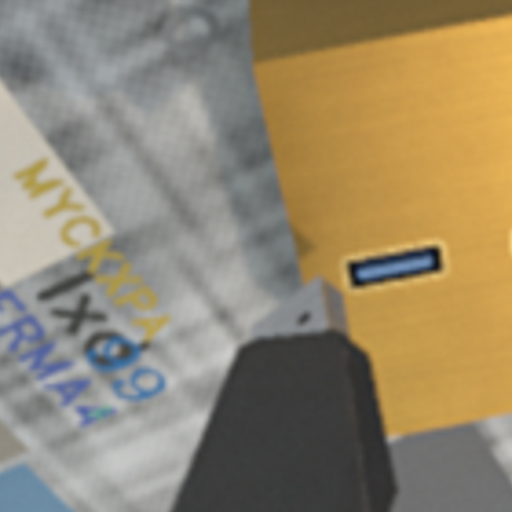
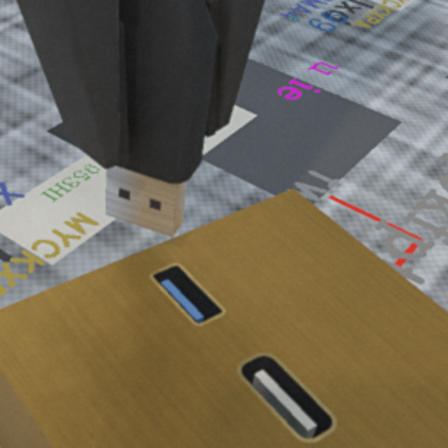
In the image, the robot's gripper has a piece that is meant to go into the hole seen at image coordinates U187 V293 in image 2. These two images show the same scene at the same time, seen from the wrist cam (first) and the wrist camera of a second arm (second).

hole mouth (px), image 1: (395, 266)
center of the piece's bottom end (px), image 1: (296, 310)
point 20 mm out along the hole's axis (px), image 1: (417, 372)
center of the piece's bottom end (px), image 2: (143, 219)
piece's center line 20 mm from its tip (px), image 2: (151, 113)
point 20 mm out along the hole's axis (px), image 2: (198, 192)
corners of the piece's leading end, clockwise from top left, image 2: (116, 199), (183, 222), (172, 239), (104, 215)
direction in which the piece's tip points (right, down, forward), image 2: [-0.08, 0.72, 0.68]
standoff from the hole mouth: 5.4 mm
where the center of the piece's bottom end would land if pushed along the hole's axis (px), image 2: (142, 244)
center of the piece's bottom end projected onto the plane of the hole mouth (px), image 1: (293, 283)
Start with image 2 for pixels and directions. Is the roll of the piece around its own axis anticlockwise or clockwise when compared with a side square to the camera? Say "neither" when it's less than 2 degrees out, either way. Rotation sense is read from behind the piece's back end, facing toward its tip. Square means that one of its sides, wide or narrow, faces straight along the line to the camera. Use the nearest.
clockwise
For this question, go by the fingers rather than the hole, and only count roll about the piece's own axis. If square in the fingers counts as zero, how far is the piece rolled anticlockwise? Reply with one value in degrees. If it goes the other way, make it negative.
31
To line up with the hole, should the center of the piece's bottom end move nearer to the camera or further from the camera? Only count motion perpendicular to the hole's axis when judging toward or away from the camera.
nearer
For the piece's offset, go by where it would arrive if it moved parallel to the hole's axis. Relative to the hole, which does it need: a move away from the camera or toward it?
toward
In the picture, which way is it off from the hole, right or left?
left
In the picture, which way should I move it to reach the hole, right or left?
right
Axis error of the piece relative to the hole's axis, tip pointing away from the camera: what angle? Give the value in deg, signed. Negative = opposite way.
1
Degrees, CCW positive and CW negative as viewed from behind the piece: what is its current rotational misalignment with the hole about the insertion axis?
31°
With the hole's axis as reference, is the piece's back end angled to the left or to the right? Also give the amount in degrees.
right, 1 degree
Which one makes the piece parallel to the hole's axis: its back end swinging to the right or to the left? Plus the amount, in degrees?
left, 1 degree
